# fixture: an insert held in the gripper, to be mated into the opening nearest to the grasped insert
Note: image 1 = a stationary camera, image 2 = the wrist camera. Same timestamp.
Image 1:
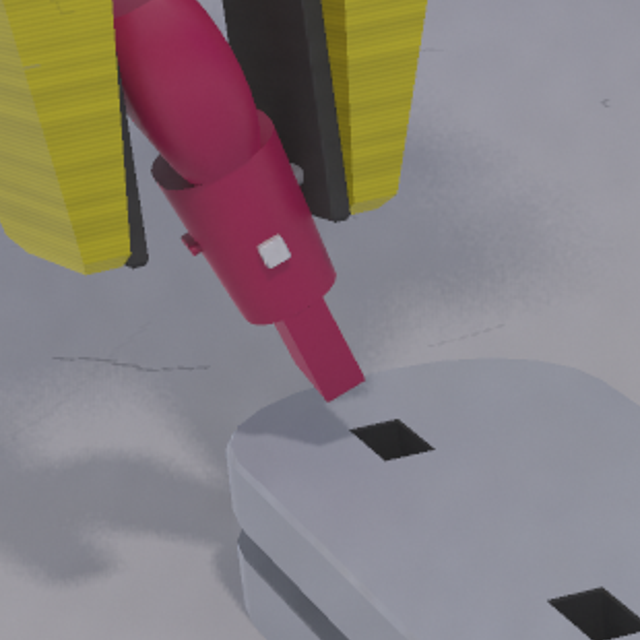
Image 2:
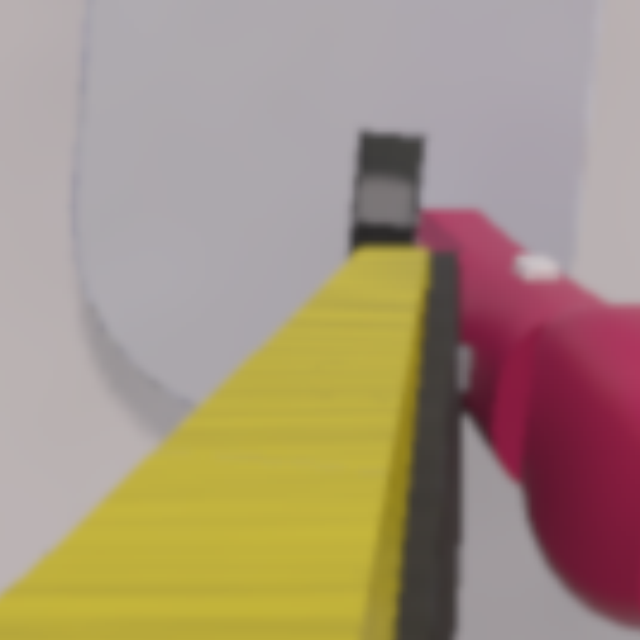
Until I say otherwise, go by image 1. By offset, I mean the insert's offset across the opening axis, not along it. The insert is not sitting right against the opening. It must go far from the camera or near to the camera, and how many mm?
Near to the camera, by 0.7 mm.
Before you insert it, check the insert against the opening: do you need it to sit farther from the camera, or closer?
Closer
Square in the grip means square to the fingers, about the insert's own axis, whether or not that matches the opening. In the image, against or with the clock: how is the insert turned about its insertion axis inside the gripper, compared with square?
with the clock
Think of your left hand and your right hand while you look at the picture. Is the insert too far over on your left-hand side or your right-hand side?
It's too far over on the left-hand side.
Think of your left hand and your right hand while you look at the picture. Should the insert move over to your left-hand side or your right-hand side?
It should move over to the right-hand side.
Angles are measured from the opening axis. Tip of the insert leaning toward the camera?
No
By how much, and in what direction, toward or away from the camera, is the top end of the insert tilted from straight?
12° toward the camera
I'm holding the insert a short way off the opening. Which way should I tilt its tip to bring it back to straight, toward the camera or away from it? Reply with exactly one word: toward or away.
toward
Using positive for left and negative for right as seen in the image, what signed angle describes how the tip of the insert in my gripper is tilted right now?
-19°
